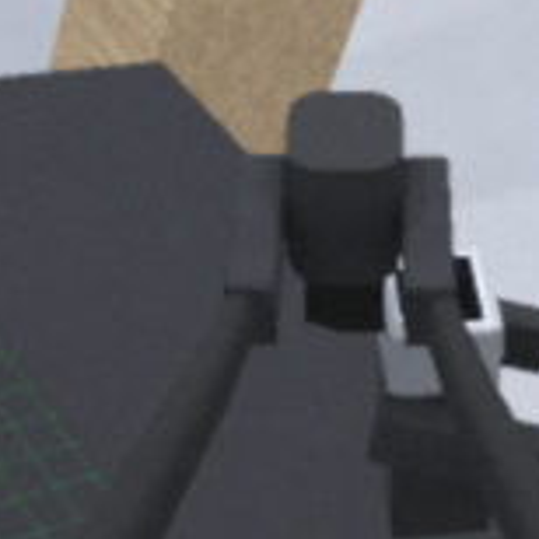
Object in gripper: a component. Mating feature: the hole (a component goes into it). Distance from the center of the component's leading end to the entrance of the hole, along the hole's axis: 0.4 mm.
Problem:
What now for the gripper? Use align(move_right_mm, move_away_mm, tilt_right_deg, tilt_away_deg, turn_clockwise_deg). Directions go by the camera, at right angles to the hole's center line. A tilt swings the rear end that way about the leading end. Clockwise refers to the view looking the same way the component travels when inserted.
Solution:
align(13.2, 2.3, -1, -1, -6)
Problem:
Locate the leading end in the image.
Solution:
(345, 300)
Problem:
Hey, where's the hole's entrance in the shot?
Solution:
(437, 290)
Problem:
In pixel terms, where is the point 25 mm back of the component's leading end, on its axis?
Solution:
(344, 158)
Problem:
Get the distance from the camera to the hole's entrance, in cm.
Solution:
20.7 cm
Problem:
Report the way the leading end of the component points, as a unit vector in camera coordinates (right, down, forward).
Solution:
[-0.04, 0.80, 0.59]
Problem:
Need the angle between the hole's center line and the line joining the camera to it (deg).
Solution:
48°
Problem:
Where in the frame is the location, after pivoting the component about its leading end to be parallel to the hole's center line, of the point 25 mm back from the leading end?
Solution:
(340, 160)
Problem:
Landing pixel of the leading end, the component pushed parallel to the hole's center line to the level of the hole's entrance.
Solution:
(345, 302)
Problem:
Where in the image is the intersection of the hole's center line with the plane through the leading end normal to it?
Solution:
(437, 288)
